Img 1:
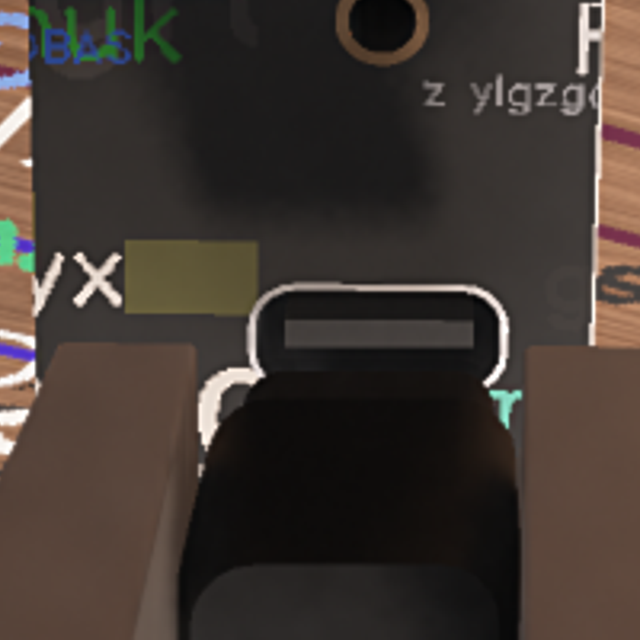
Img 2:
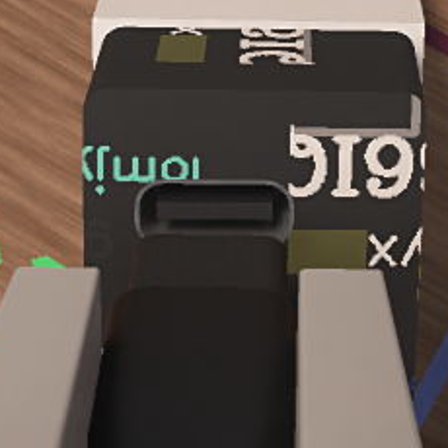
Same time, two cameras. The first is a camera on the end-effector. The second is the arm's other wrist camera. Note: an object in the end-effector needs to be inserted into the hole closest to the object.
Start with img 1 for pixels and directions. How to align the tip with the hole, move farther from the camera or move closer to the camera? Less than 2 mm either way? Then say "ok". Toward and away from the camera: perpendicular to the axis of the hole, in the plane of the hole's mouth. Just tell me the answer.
ok
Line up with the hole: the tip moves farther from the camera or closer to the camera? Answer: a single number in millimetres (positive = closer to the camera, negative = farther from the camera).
0
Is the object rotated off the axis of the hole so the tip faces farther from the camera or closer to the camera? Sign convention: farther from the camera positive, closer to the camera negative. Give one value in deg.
9
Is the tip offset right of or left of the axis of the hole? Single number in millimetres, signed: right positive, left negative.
0
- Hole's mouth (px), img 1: (378, 339)
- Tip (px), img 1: (368, 420)
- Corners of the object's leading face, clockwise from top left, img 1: (243, 369), (494, 369), (492, 471), (242, 471)
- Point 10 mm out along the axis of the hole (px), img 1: (371, 414)
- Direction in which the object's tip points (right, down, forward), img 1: [-0.08, -0.10, 0.99]
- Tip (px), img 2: (211, 260)
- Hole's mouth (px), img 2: (214, 214)
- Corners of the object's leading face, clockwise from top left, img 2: (133, 232), (288, 234), (287, 287), (134, 285)
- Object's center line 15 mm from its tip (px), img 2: (201, 355)
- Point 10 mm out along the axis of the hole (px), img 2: (210, 257)
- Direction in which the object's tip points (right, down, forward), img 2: [-0.04, -0.40, 0.92]
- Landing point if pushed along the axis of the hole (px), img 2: (215, 213)
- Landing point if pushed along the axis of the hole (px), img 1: (376, 340)
